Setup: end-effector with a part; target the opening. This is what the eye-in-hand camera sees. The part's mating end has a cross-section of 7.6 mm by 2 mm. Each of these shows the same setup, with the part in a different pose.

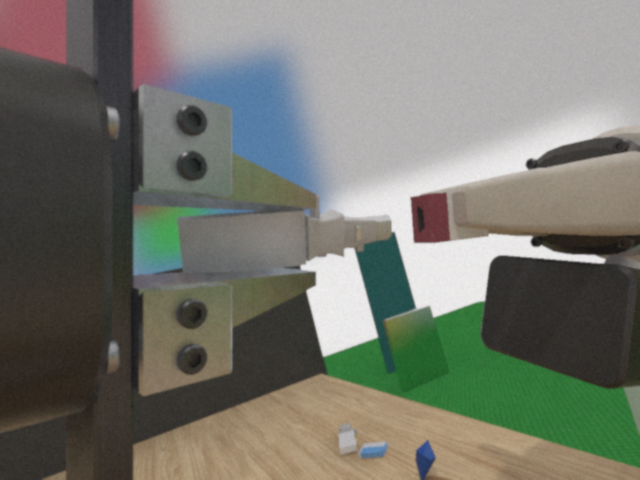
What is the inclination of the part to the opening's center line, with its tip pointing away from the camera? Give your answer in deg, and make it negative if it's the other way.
-7
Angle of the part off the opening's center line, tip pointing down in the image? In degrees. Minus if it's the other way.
0
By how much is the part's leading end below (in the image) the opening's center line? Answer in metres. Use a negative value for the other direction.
+0.002
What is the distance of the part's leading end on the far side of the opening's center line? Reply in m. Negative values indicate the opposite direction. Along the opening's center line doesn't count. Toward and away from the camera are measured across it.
0.000
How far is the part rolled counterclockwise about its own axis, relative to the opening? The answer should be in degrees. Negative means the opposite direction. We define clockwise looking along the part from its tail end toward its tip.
-12
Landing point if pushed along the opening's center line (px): (421, 224)
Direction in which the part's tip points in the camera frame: [0.94, -0.10, 0.32]
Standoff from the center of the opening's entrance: 0.012 m

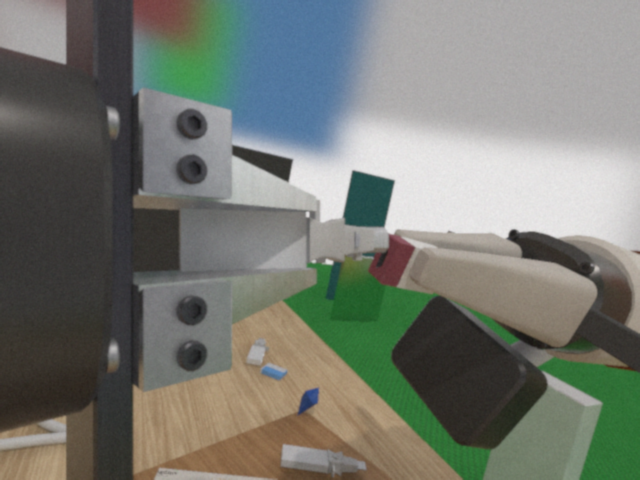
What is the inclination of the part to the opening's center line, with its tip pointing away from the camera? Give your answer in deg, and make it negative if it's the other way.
-5
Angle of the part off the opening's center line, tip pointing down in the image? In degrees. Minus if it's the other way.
-12
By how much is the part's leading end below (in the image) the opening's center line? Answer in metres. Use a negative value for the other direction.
-0.006
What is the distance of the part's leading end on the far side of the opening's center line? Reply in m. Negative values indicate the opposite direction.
-0.008
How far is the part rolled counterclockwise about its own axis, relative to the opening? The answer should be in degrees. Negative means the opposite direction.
+23
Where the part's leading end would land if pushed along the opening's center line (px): (403, 244)
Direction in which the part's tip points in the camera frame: [0.92, 0.00, 0.40]
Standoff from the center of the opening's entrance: 0.007 m

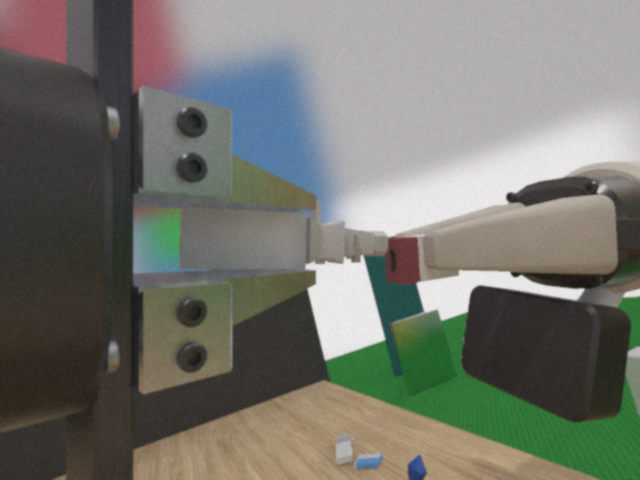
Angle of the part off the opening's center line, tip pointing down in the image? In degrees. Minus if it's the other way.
+6
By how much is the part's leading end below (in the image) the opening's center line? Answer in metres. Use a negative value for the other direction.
-0.006
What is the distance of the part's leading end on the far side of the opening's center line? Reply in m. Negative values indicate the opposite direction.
-0.008
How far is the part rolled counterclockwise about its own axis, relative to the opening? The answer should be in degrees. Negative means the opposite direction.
0
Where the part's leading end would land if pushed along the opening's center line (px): (405, 241)
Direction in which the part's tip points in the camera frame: [0.91, 0.03, 0.41]
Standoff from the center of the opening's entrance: 0.007 m

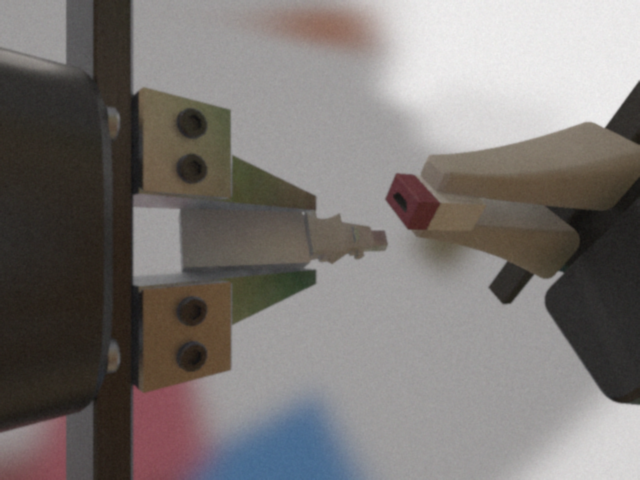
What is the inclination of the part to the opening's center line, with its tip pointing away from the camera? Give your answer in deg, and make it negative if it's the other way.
+2
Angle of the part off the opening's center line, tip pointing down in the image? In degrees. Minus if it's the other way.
0
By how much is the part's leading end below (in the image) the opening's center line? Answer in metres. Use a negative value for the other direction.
+0.011
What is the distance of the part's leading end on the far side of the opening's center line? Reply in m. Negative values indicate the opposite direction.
+0.007
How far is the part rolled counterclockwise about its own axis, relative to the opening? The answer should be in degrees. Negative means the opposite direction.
-30
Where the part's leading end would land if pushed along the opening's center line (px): (385, 238)
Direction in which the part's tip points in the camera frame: [0.90, -0.01, 0.43]
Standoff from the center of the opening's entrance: 0.000 m

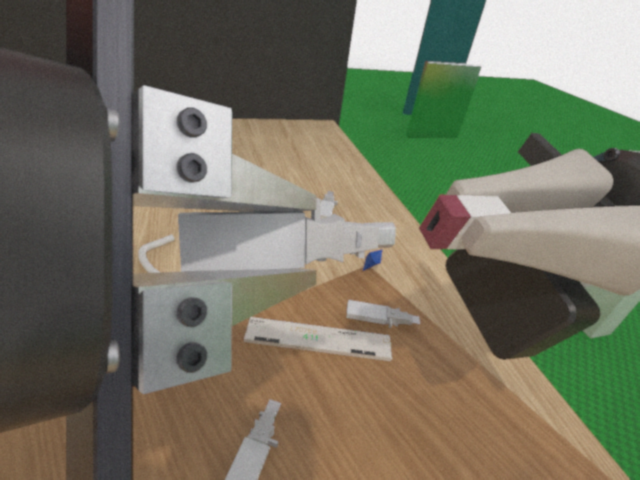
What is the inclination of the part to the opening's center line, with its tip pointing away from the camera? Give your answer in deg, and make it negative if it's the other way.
-6
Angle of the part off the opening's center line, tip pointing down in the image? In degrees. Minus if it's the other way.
-2
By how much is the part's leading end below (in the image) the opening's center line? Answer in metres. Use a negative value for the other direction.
+0.004
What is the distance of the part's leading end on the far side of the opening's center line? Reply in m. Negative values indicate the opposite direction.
-0.003
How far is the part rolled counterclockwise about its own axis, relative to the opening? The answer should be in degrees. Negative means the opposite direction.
+36
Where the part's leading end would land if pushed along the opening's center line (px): (439, 235)
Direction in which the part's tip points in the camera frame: [0.97, -0.04, 0.25]
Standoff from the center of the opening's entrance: 0.016 m

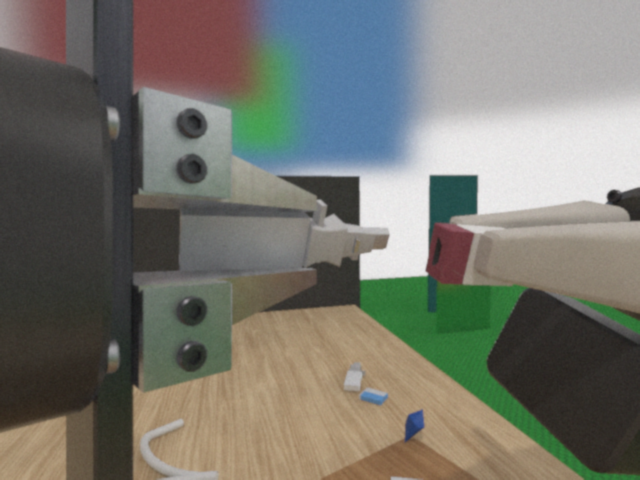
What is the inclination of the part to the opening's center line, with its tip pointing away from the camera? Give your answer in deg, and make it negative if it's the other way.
+8
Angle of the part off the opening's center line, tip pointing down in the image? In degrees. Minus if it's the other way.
-3
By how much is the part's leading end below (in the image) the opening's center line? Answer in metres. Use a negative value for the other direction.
-0.003
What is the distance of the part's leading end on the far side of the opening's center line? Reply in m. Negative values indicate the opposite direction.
+0.011
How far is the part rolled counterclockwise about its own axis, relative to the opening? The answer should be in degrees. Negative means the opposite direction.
-8
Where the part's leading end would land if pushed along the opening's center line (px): (417, 241)
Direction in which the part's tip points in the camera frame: [0.92, 0.00, 0.40]
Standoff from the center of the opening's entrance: 0.010 m
